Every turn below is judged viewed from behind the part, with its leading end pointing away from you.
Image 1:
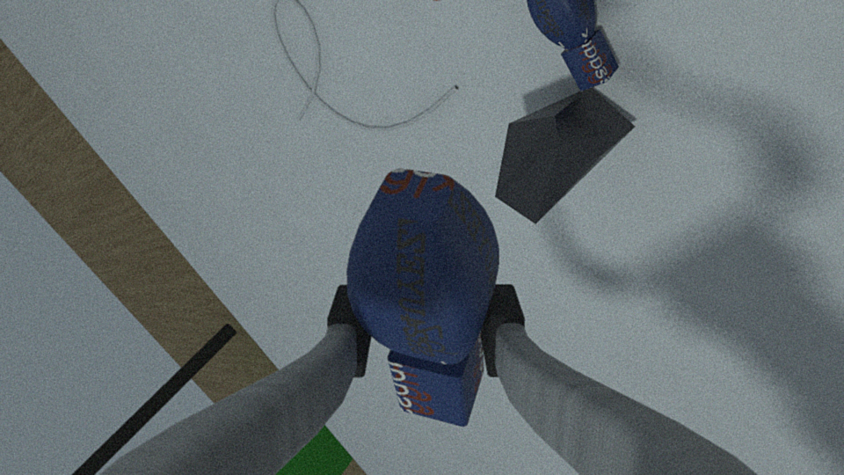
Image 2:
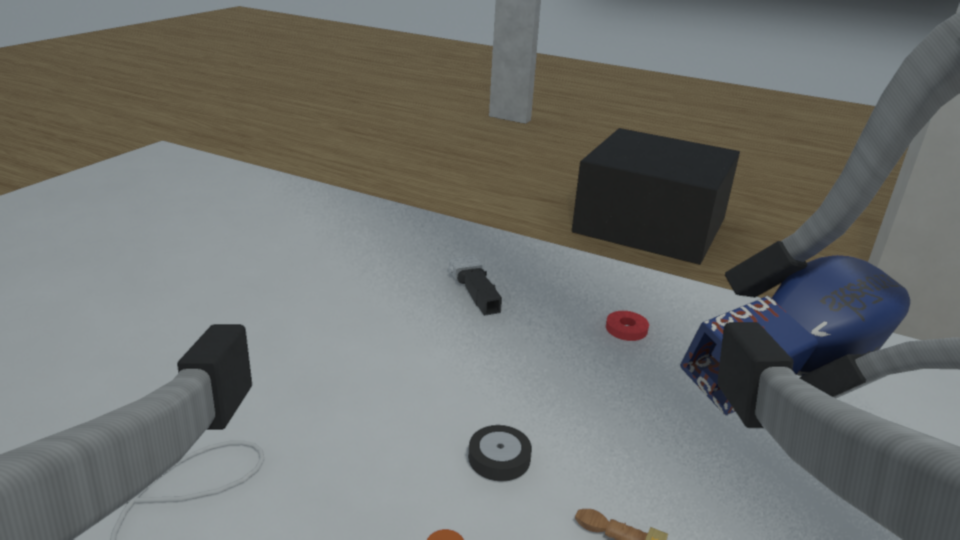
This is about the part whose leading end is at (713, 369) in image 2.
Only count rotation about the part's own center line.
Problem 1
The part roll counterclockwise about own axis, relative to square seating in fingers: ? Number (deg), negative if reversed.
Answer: -19
